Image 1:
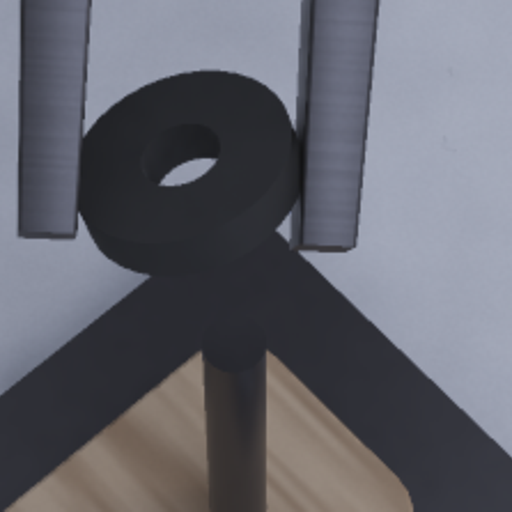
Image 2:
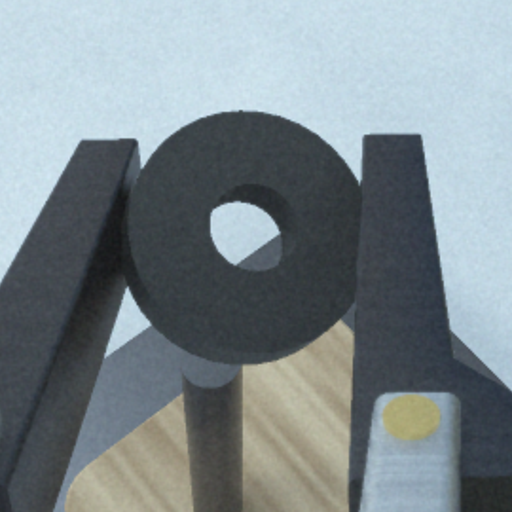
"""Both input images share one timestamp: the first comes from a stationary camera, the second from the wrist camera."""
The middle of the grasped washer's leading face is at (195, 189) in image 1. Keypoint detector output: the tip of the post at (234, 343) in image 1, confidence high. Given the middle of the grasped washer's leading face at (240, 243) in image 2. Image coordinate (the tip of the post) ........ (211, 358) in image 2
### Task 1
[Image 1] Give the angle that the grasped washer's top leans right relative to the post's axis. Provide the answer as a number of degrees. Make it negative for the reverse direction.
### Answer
-14

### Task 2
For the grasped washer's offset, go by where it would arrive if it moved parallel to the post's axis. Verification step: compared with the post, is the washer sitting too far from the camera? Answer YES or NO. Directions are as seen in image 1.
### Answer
YES

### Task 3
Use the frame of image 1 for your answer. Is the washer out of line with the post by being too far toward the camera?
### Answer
No

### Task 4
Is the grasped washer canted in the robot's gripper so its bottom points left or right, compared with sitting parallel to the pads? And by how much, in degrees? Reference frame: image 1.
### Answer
right, 21°

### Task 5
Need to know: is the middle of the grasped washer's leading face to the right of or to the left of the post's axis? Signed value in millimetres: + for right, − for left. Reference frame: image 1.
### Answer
-4.2

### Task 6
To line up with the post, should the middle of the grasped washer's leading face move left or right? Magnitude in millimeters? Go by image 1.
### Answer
right, 4.2 mm

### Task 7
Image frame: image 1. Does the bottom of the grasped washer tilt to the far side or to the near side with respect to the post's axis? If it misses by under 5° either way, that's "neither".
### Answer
near side

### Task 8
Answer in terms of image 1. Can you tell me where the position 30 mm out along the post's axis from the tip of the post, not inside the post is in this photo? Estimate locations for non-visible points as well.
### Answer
(231, 235)

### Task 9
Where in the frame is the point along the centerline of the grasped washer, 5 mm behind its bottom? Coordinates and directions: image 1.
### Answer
(184, 162)

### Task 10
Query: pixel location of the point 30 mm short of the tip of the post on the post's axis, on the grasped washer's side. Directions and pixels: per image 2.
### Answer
(205, 246)

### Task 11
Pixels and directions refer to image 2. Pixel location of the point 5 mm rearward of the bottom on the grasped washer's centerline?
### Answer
(251, 230)

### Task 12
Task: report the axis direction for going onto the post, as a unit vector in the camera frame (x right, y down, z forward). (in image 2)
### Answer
[-0.09, 0.65, 0.75]

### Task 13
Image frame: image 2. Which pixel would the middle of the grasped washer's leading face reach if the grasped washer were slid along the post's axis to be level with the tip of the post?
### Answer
(241, 381)

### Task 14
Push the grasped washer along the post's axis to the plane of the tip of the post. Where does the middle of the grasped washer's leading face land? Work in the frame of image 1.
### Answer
(201, 322)

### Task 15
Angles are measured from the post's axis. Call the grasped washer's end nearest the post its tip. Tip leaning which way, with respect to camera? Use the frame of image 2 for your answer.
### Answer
Away from the camera.

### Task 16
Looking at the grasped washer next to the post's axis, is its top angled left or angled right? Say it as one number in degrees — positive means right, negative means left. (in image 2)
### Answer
+14
